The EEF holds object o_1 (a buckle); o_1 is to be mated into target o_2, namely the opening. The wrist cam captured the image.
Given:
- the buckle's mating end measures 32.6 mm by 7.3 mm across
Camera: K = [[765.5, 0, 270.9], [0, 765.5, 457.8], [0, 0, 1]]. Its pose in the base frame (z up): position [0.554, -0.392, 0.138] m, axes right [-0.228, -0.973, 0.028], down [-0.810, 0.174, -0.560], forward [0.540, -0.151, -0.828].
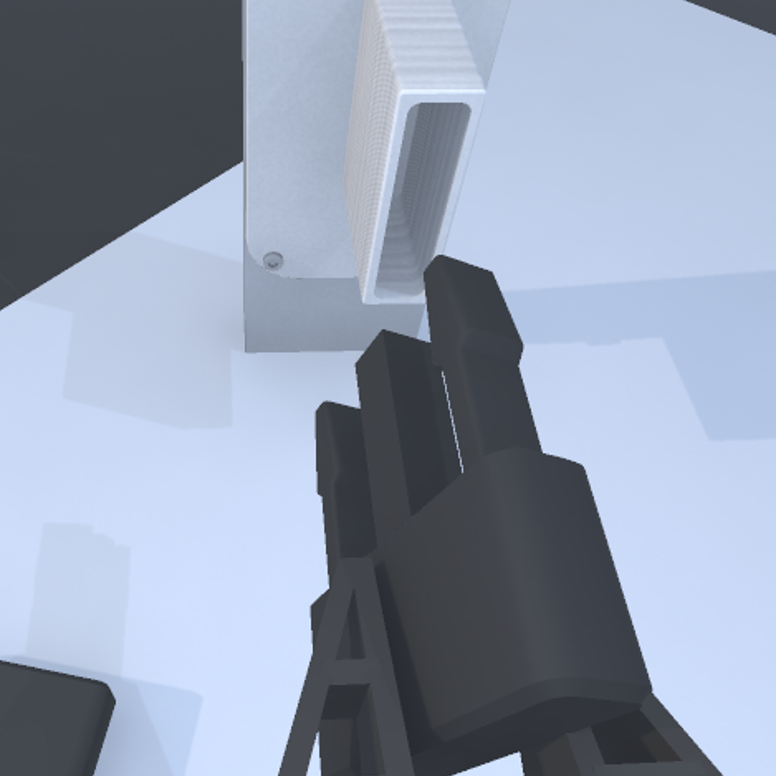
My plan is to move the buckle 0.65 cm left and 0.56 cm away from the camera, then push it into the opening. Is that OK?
Not yet. That move goes the wrong way. Turn the buckle 22° counterclockwise, as seen from its back end. Move the buckle 0.65 cm right and 0.56 cm away from the camera. Then slide it straight in.
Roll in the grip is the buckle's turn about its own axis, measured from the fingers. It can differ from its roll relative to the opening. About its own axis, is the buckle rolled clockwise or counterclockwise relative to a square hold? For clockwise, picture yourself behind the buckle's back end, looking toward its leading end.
Clockwise
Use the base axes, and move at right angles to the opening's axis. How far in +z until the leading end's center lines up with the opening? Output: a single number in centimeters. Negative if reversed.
-0.33
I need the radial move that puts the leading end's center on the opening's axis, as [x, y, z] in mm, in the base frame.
[-1.4, -7.8, -3.3]
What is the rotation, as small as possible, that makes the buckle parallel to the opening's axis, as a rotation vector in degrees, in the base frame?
[0, 1, 1]
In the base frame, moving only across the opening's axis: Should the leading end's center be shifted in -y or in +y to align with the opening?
-y
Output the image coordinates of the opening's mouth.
(417, 212)
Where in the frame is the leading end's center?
(394, 351)
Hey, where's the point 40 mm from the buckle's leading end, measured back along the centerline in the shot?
(449, 688)
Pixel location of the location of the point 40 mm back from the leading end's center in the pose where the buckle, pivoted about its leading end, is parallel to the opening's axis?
(457, 686)
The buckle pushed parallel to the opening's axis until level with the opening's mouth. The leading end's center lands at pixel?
(365, 194)
